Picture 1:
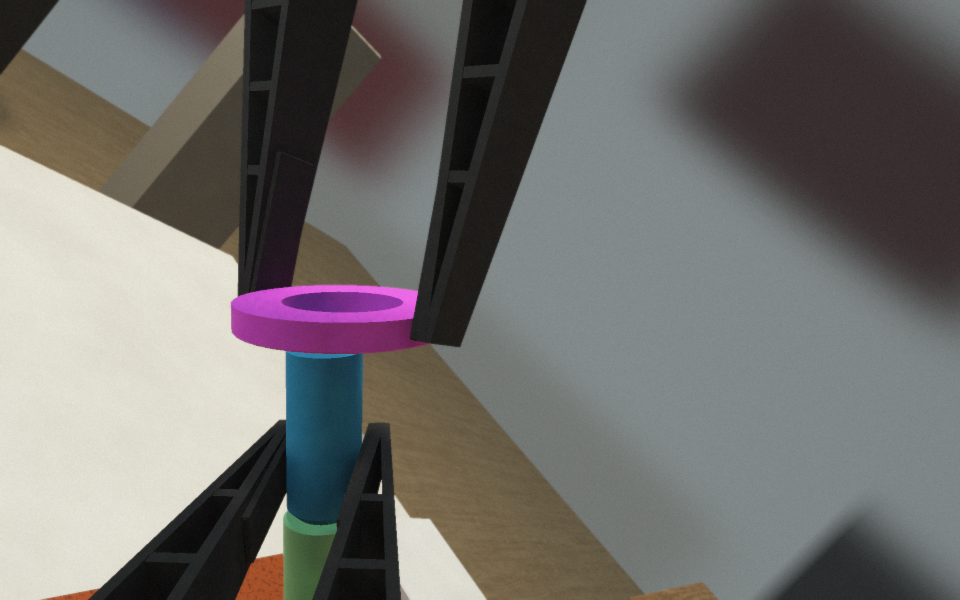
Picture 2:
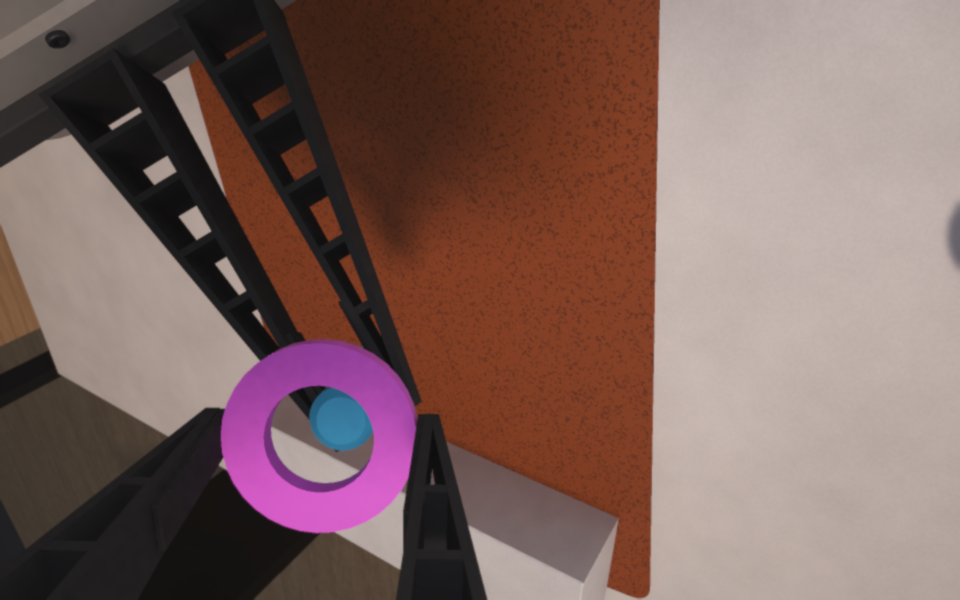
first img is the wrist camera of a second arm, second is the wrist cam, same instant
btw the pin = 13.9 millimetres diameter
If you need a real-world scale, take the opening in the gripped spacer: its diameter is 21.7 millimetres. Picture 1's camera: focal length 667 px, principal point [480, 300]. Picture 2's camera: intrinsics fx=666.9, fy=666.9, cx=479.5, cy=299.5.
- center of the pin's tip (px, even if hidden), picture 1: [324, 338]
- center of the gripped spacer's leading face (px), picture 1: [343, 328]
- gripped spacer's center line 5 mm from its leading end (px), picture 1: [343, 301]
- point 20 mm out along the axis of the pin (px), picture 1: [325, 229]
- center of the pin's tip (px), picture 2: [340, 421]
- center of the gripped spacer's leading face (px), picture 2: [324, 431]
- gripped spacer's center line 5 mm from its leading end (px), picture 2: [318, 439]
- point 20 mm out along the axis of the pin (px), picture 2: [319, 453]
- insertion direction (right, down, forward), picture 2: [-0.01, -0.11, 0.99]
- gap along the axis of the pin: 2.1 mm
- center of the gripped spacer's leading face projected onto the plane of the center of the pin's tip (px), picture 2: [326, 428]
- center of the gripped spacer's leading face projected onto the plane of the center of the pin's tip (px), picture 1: [343, 339]
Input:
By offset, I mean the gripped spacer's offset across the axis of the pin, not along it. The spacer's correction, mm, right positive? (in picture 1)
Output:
-3.3 mm
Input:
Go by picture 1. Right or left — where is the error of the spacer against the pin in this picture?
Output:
Right
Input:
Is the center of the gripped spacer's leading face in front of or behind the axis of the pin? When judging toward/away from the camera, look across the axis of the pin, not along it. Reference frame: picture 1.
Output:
in front
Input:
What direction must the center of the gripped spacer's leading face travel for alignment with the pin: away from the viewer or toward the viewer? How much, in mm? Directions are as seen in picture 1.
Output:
0.8 mm away
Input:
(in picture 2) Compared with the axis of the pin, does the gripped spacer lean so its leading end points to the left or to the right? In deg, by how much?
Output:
0.0 degrees
